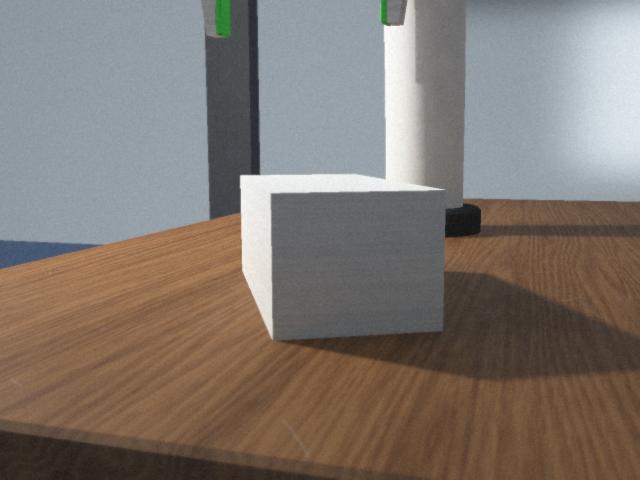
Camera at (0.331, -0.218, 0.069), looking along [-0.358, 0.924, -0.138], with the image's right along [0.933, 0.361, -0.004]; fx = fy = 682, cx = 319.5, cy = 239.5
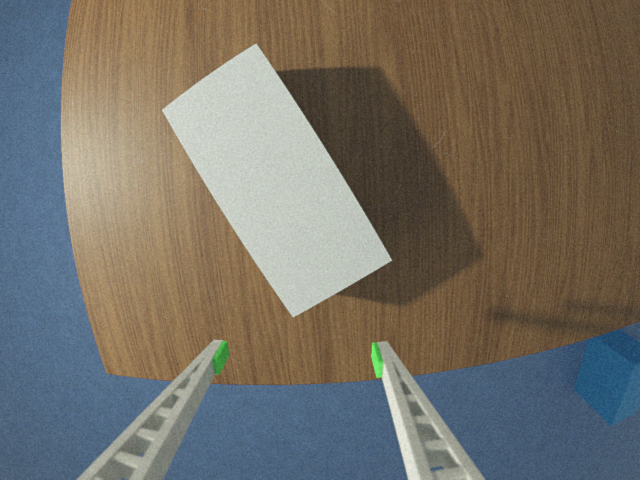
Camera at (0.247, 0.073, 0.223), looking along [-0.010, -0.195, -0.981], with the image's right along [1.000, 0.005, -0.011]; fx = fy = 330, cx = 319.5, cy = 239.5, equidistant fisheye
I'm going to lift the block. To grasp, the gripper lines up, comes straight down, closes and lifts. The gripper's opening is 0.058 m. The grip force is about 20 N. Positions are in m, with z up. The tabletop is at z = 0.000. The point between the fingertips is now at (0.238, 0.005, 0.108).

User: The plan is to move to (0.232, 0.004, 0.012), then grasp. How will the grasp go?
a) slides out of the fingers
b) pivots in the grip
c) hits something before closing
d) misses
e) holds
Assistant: a

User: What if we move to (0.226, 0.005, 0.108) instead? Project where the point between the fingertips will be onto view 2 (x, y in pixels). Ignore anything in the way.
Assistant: (269, 349)

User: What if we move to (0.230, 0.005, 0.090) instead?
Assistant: (283, 330)
